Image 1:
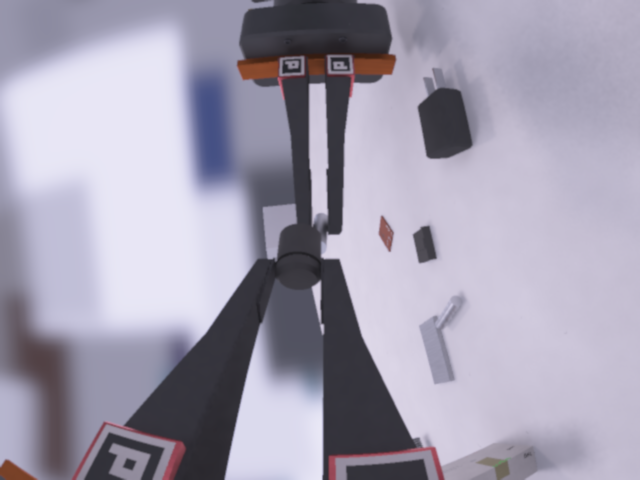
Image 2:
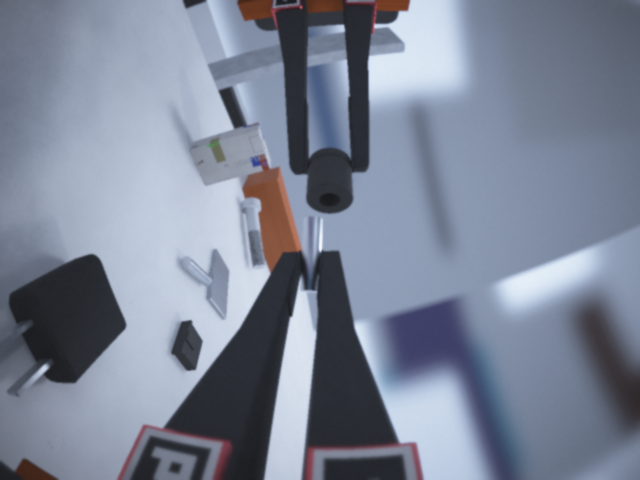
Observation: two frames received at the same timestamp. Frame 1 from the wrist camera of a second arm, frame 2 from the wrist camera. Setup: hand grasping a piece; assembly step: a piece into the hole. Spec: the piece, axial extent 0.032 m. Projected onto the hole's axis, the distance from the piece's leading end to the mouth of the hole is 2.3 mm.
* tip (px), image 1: [318, 248]
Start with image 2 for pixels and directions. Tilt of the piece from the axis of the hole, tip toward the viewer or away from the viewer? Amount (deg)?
18° toward
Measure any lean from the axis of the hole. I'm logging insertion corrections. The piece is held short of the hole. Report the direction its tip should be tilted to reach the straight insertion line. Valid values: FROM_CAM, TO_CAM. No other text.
FROM_CAM
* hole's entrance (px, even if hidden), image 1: [300, 237]
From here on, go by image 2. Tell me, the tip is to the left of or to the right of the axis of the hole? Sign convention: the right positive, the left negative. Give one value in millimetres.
-7.0
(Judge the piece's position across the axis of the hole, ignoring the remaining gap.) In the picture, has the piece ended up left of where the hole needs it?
Yes
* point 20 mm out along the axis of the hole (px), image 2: [329, 240]
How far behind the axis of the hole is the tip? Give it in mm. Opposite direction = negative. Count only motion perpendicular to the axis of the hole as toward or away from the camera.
11.1
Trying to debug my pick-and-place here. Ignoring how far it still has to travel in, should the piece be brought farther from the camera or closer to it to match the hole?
Closer
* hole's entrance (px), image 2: [329, 200]
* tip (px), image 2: [312, 219]
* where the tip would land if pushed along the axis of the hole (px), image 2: [313, 215]
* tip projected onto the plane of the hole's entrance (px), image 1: [318, 251]
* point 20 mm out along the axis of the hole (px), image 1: [302, 208]
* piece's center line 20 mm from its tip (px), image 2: [311, 264]
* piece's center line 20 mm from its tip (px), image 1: [320, 228]
